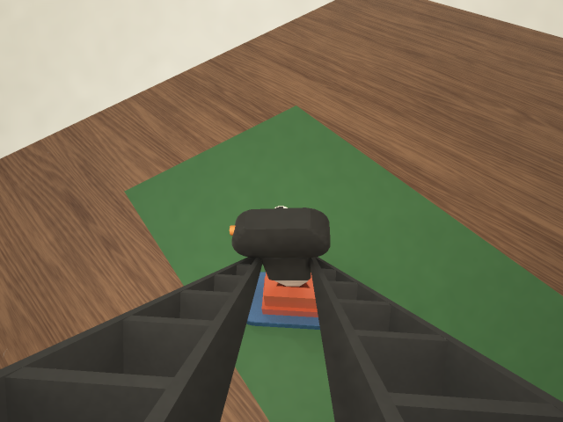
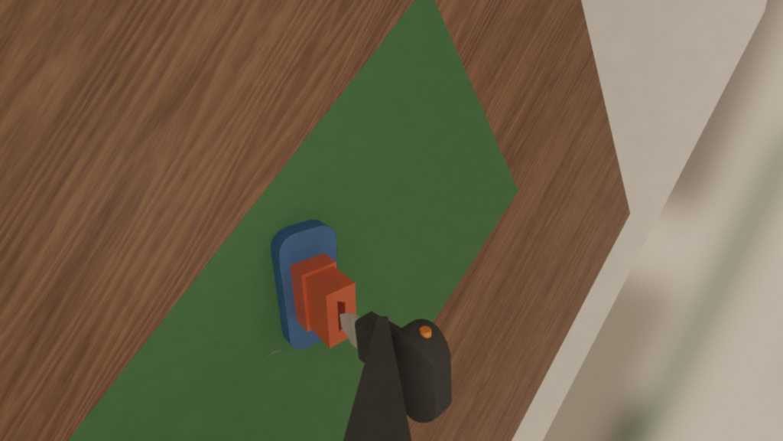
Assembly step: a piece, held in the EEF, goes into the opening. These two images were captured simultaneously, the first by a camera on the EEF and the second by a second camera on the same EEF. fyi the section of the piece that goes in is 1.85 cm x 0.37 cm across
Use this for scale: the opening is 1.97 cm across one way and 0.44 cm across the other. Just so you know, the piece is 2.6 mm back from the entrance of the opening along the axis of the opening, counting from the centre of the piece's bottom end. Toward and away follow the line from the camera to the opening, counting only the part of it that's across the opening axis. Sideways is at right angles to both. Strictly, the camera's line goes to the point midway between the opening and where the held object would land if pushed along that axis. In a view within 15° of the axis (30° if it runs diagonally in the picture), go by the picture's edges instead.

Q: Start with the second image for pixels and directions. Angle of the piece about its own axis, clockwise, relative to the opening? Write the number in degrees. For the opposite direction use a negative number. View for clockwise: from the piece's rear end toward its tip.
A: 0
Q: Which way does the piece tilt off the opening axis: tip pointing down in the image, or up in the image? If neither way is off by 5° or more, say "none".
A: down
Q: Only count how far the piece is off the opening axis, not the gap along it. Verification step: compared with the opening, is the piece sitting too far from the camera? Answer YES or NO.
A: NO
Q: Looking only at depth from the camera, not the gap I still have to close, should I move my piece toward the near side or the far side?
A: Toward the far side.
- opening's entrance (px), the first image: (293, 283)
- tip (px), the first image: (293, 284)
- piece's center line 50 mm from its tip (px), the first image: (282, 238)
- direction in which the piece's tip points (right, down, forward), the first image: [0.13, 0.61, 0.78]
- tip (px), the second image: (341, 320)
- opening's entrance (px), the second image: (342, 315)
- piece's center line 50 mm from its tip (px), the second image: (414, 366)
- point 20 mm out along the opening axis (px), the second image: (365, 337)
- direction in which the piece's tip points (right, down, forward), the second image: [-0.69, -0.18, 0.70]
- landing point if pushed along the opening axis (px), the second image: (338, 317)
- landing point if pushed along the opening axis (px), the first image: (292, 286)
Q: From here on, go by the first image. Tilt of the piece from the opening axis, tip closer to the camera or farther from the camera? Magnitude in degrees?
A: closer, 2°
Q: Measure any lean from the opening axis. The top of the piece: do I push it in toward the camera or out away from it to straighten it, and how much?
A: In toward the camera, 2 degrees
